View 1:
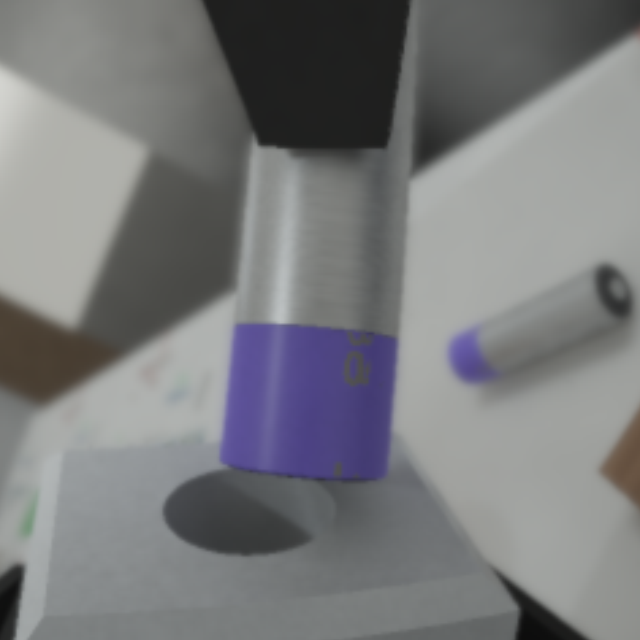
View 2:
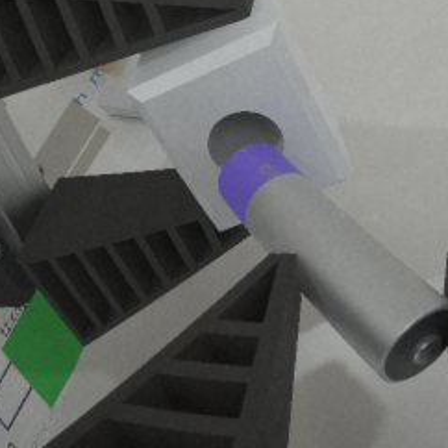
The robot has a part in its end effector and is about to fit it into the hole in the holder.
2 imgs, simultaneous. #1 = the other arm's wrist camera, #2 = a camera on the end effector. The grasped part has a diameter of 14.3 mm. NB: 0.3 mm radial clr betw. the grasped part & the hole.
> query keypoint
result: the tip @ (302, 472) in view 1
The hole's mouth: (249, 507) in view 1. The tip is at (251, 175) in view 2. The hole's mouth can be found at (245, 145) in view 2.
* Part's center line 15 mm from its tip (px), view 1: (319, 297)
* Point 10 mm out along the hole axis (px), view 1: (246, 404)
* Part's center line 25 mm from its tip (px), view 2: (321, 249)
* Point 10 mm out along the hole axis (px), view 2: (246, 174)
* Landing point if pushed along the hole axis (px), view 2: (250, 164)
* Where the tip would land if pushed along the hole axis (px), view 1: (302, 510)
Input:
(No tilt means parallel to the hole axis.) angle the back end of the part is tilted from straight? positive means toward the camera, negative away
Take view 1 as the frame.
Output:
-24°
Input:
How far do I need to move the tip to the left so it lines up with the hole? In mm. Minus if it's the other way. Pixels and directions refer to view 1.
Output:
4.6
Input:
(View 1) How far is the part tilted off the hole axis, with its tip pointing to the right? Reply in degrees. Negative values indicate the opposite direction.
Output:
-6
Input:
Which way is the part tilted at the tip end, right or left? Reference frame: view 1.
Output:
Left
